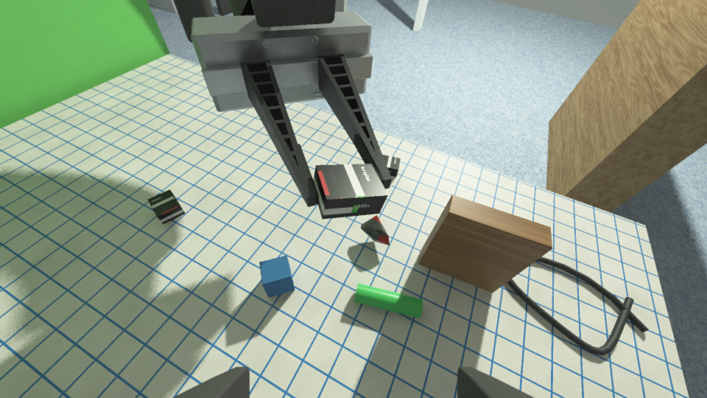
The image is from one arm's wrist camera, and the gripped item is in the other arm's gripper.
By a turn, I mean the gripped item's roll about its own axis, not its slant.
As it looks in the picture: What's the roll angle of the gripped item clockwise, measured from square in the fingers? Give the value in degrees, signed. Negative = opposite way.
+10
